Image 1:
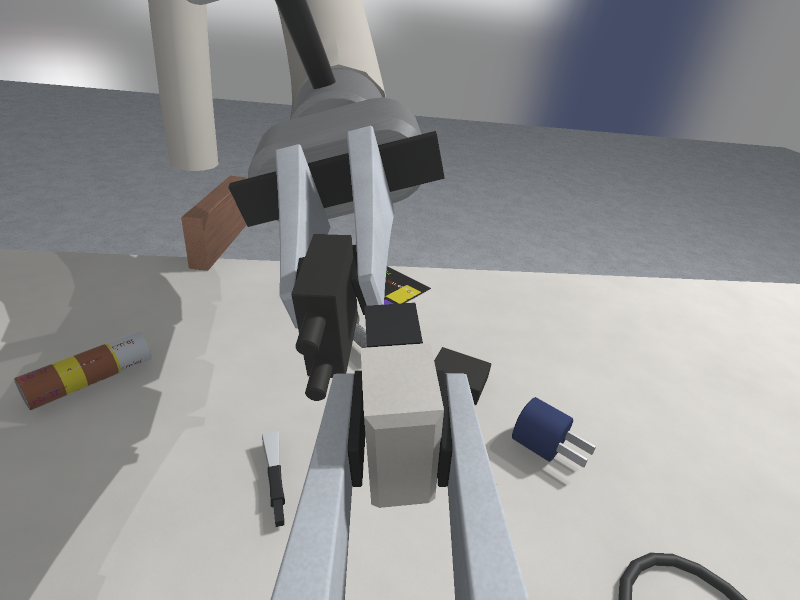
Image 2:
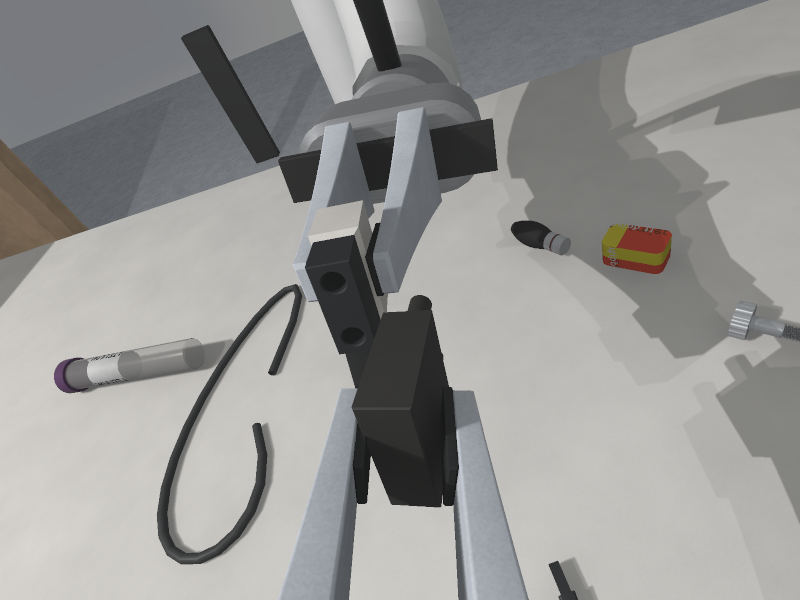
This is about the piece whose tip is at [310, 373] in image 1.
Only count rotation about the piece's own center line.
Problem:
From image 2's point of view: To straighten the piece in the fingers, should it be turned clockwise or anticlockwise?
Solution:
clockwise

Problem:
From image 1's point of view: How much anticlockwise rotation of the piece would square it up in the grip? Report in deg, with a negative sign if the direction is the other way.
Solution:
13

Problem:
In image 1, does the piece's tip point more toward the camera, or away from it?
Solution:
toward
